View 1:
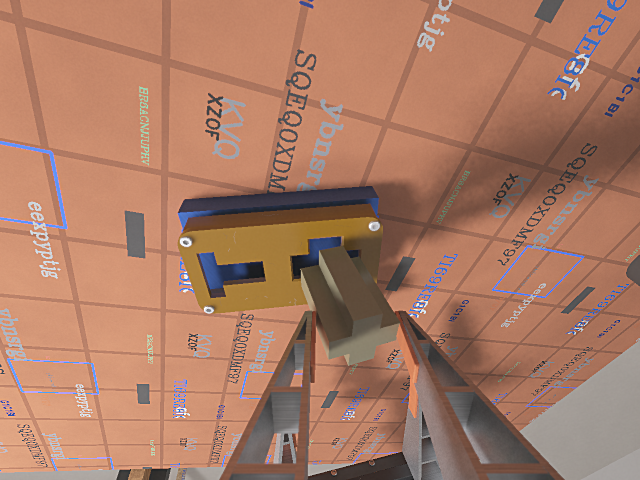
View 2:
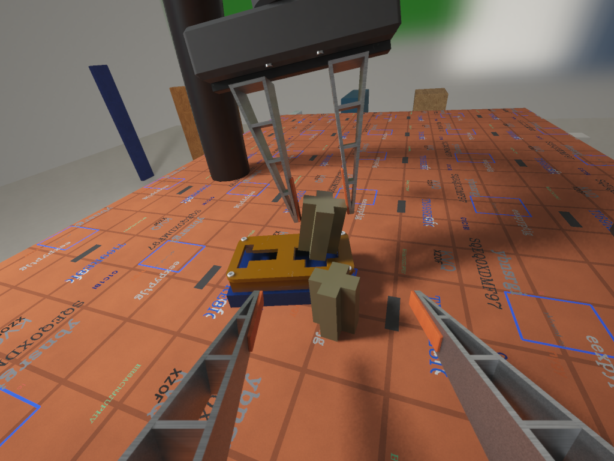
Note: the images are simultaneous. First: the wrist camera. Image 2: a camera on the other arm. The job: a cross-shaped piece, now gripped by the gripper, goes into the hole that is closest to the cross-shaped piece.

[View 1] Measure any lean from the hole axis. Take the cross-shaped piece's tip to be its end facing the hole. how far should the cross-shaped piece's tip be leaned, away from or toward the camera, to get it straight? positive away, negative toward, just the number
+4°
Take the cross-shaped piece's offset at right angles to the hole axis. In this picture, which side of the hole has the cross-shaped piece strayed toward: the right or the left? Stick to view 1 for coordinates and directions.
It has strayed toward the right.
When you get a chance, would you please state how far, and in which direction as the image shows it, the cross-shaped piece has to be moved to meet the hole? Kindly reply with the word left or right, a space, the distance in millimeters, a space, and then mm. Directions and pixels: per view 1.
left 2 mm
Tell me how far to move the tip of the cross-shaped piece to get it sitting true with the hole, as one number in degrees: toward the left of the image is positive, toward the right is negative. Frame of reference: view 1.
-10°
